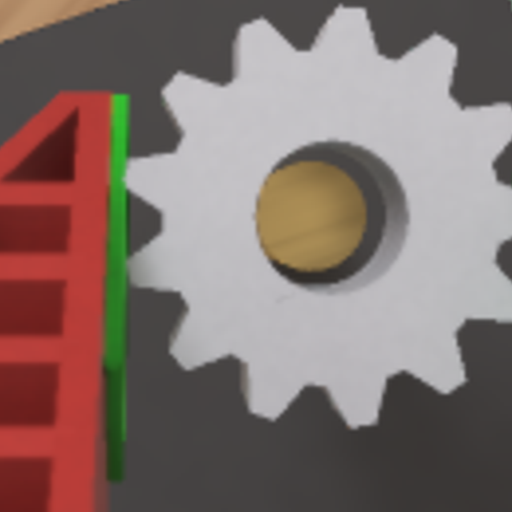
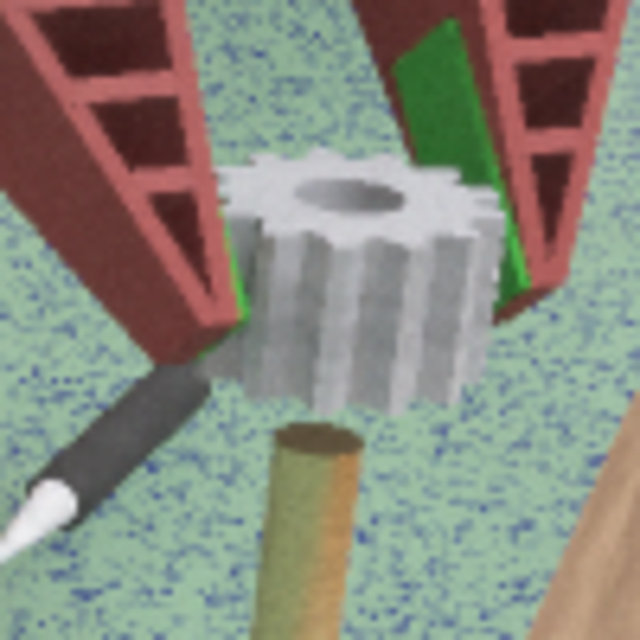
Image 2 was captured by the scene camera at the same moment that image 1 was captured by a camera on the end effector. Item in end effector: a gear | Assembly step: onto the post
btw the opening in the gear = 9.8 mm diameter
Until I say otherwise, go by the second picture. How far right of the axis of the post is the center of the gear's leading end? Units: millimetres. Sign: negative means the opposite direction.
0.1
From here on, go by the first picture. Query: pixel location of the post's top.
(311, 216)
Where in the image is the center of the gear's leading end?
(316, 216)
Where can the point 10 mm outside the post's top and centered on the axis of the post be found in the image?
(320, 215)
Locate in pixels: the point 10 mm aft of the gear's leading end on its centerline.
(326, 217)
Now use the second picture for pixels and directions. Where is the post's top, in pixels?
(318, 438)
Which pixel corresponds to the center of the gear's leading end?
(329, 359)
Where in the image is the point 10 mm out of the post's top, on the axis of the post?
(331, 334)
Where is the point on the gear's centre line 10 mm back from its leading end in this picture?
(342, 252)
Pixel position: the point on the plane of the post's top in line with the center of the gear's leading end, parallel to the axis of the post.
(319, 438)
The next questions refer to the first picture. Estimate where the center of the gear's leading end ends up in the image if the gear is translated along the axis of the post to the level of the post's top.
(309, 217)
